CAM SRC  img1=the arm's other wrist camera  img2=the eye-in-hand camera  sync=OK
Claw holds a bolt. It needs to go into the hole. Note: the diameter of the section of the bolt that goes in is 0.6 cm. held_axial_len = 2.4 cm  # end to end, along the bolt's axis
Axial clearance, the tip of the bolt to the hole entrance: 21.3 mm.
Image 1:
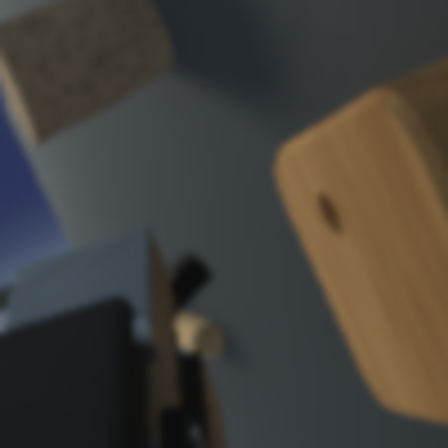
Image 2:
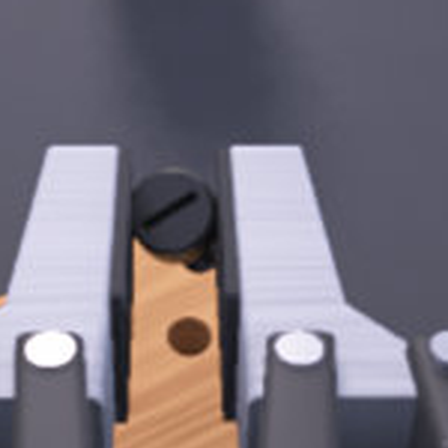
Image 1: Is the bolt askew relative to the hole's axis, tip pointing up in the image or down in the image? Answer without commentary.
Up
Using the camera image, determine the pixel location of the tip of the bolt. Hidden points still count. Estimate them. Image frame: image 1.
(198, 264)
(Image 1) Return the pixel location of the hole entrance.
(329, 213)
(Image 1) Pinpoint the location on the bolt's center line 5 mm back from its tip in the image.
(176, 288)
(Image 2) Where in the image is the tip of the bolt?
(200, 255)
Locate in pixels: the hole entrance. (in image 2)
(189, 336)
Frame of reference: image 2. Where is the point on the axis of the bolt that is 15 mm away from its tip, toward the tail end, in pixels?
(182, 228)
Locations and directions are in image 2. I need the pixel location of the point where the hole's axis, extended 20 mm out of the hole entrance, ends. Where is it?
(194, 267)
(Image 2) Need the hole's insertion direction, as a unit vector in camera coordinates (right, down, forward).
[-0.03, 0.59, 0.81]
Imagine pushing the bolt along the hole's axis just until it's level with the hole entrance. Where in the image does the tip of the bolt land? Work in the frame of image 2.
(194, 329)
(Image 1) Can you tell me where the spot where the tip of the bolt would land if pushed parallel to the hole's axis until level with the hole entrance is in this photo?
(324, 205)
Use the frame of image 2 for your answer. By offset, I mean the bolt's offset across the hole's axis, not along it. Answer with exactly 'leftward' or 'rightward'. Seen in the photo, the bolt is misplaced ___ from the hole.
rightward
